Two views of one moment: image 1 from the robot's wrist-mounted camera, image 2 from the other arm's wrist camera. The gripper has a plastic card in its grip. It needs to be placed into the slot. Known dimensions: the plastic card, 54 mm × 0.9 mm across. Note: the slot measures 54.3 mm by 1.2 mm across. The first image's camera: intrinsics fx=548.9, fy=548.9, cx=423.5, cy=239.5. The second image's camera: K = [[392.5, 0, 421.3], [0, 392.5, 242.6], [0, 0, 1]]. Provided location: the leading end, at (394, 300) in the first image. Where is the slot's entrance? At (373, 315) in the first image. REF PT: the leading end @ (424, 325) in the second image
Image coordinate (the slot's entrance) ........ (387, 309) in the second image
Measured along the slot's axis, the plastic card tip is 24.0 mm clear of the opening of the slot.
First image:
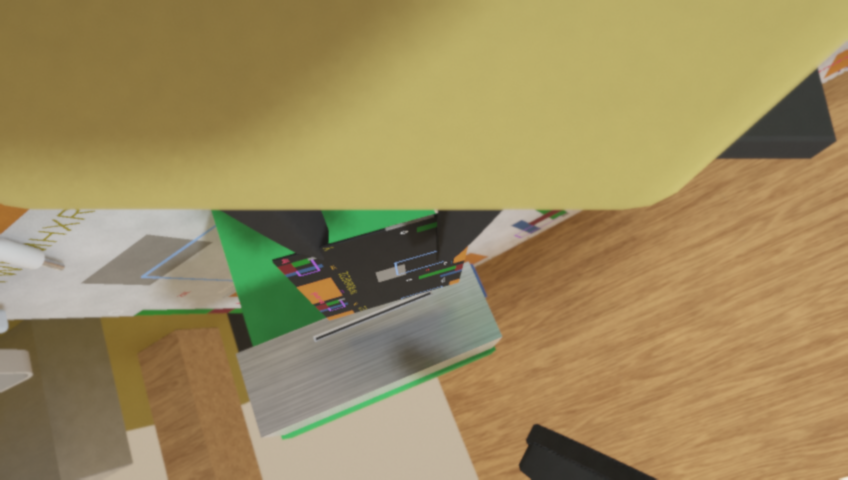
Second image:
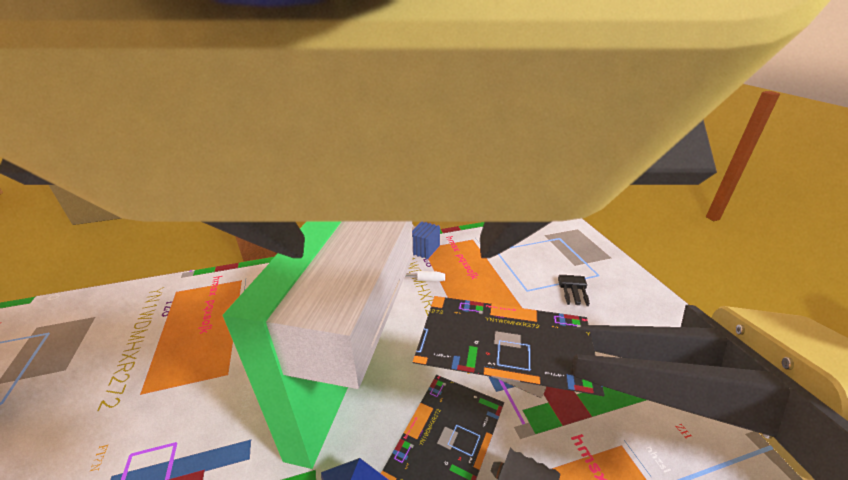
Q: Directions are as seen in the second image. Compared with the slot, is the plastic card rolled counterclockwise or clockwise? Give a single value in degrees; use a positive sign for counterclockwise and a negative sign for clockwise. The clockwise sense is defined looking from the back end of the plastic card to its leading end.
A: -6
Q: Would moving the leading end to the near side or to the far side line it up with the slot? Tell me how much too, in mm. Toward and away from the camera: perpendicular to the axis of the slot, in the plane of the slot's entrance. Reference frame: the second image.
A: 9 mm to the far side
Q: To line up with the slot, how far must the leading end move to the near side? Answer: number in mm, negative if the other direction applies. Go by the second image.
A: -9
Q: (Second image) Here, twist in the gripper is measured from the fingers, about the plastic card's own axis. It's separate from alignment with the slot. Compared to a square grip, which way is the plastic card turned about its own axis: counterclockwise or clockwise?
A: Counterclockwise
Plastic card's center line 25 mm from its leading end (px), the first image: (390, 286)
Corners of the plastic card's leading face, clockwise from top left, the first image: (332, 317), (455, 281), (455, 283), (332, 319)
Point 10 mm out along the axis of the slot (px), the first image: (371, 311)
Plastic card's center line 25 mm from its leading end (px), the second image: (471, 333)
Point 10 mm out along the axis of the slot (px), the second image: (404, 311)
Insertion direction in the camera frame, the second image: [-0.98, -0.11, 0.19]
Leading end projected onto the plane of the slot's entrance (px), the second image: (381, 319)
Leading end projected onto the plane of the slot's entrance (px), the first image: (397, 311)
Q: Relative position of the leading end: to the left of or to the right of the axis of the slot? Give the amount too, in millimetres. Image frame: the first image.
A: 10 mm right
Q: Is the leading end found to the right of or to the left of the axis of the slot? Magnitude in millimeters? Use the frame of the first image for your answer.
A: 10 mm right
